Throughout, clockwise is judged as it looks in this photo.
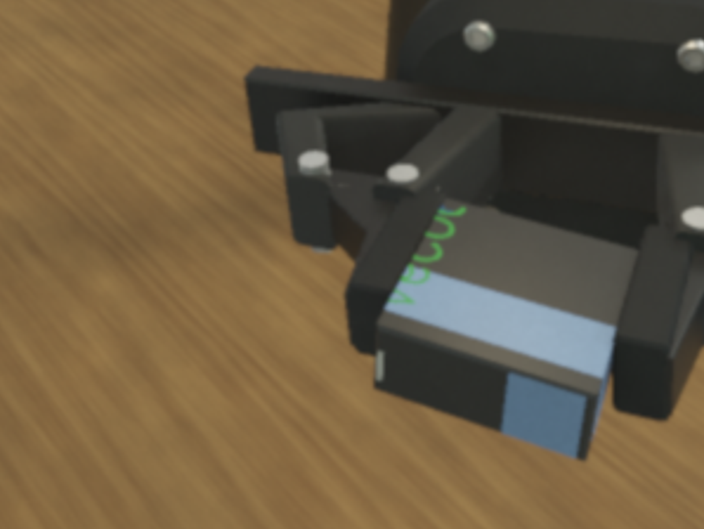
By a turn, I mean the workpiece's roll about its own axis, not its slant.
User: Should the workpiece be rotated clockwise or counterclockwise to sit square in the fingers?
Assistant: Counterclockwise
